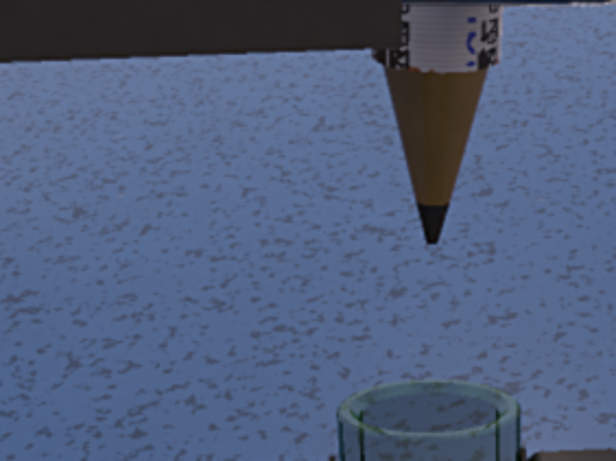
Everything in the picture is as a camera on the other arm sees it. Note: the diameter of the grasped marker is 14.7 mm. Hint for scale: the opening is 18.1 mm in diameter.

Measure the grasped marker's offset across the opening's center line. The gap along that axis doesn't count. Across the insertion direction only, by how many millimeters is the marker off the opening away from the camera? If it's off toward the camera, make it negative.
+2.5 mm
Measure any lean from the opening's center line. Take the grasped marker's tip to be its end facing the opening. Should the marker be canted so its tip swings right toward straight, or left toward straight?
Right
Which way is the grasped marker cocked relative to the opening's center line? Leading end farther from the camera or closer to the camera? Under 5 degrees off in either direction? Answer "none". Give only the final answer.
farther
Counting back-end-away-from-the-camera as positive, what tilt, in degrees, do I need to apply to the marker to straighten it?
10.6 degrees
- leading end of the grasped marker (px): (432, 242)
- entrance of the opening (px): (429, 405)
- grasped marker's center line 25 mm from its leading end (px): (436, 30)
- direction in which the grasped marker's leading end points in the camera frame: [-0.03, 0.85, 0.53]
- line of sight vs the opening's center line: 71.5 degrees
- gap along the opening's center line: 2.04 cm
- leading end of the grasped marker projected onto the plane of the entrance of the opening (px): (434, 399)
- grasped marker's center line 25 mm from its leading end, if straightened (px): (428, 26)
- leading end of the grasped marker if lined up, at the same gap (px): (425, 246)
